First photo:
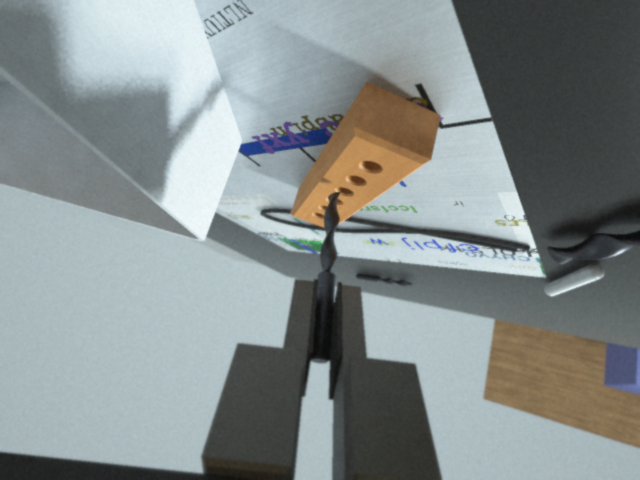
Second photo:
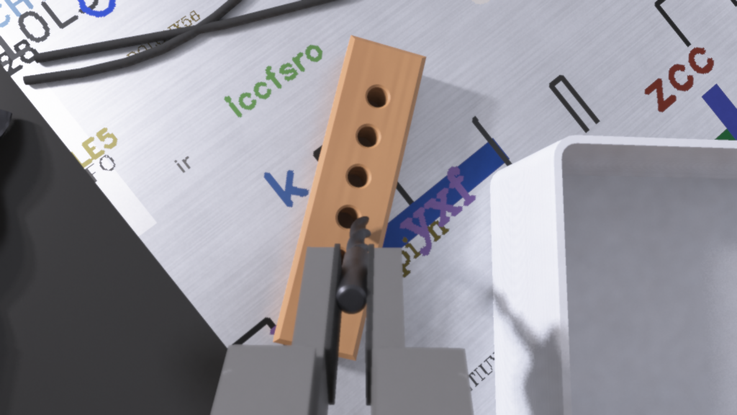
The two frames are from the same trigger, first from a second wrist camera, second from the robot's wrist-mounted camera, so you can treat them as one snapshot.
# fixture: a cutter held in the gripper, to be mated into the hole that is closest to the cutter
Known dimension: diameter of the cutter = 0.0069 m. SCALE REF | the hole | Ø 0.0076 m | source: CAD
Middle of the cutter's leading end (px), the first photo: [334, 195]
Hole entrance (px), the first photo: [344, 191]
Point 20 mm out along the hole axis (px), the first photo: [332, 232]
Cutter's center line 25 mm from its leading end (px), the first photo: [329, 242]
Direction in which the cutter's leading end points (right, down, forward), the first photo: [0.09, -0.83, 0.55]
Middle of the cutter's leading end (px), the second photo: [361, 224]
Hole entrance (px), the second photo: [348, 217]
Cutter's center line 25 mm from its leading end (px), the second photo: [358, 243]
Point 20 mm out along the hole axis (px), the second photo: [355, 211]
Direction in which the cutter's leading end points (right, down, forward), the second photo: [0.02, -0.21, 0.98]
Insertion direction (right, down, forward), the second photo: [-0.14, 0.12, 0.98]
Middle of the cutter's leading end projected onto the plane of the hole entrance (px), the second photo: [360, 225]
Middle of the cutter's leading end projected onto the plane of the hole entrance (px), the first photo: [336, 187]
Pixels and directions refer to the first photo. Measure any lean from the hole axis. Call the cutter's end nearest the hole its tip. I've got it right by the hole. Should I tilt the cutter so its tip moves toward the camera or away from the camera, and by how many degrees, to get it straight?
Tip toward the camera, 19°
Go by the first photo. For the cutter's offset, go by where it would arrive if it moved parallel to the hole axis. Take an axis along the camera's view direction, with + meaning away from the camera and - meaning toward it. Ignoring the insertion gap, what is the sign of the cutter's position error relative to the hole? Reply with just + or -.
-
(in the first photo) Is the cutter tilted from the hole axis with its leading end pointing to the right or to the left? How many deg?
Left, 9 degrees
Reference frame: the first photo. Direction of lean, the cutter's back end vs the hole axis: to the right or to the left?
Right
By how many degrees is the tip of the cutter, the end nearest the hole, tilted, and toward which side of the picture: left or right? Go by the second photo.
9° to the right
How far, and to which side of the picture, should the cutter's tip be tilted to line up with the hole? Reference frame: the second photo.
9° to the left
